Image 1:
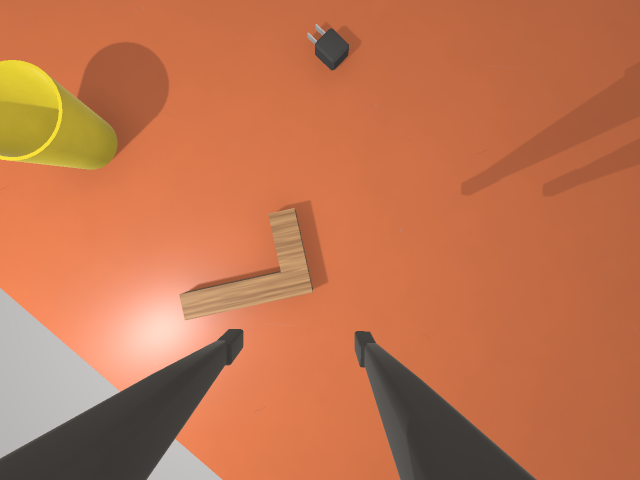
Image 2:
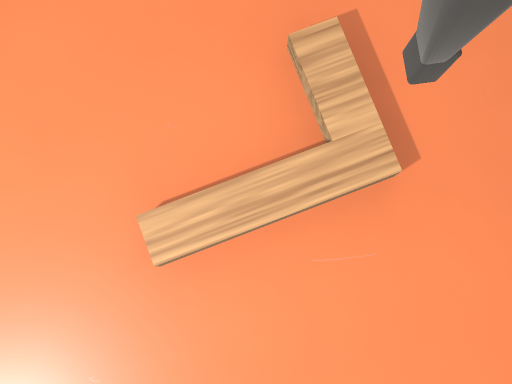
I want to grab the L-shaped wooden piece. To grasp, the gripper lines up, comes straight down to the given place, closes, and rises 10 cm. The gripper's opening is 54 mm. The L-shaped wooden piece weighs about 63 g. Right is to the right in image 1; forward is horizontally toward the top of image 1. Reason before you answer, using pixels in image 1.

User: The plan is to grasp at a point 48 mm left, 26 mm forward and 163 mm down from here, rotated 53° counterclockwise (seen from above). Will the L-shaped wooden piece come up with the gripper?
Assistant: Open fingertips: [251, 279] and [282, 240]
Their height above the table: 8 mm
Way in: a finger hits the L-shaped wooden piece at [278, 237].
Answer: No.
